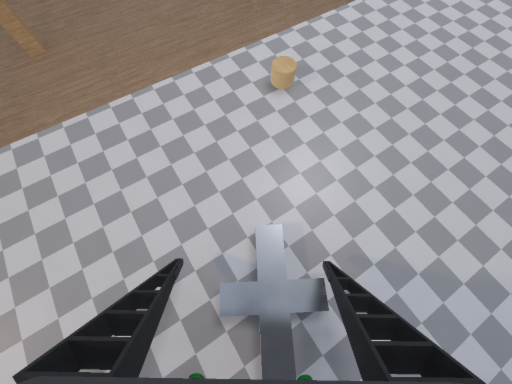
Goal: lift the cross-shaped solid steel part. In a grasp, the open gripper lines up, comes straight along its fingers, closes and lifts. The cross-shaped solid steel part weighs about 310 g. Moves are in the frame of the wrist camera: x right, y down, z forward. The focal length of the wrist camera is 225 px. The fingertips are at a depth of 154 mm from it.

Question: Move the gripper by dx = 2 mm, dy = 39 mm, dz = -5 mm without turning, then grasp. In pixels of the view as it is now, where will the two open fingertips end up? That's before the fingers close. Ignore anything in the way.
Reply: [184, 322] and [328, 324]

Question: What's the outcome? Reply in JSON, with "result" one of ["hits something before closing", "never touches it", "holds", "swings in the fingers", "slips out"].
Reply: {"result": "holds"}

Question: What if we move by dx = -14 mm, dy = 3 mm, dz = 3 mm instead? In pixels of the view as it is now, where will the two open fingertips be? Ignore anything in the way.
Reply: [164, 263] and [301, 266]
